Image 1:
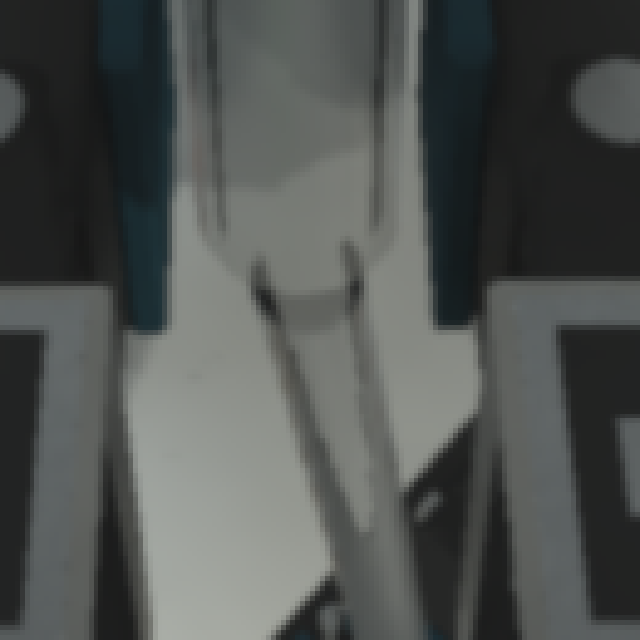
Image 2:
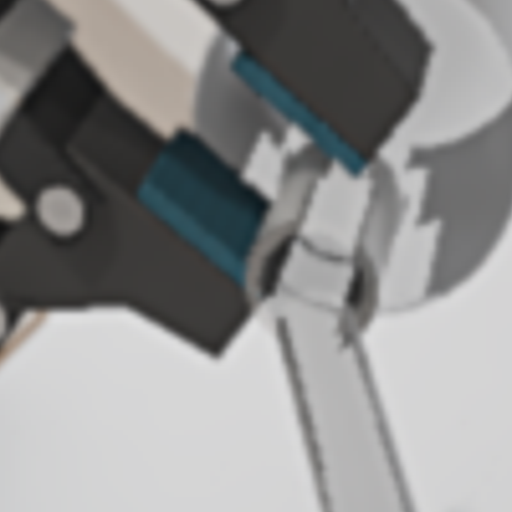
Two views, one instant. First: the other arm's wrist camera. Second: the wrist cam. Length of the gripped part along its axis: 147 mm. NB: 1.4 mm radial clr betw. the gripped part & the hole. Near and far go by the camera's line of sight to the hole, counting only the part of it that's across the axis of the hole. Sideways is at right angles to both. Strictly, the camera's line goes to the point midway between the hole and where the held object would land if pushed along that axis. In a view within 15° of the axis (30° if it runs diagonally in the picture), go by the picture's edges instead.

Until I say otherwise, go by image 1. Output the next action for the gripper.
Swing the gripped part's back end 5° to the left and 12° nearer to the camera, pivoting on its tip. Move the gripped part 1.6 mm nearer to the camera. Then guide it straight in.
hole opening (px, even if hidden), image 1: (298, 204)
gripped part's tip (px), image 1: (307, 278)
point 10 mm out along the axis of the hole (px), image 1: (299, 289)
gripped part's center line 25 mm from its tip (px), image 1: (333, 392)
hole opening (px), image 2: (312, 287)
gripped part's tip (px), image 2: (317, 331)
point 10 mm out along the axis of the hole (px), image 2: (302, 320)
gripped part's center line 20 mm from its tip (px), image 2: (342, 420)
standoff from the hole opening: 11.1 mm
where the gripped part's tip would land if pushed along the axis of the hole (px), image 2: (328, 294)
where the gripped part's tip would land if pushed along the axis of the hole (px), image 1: (306, 184)
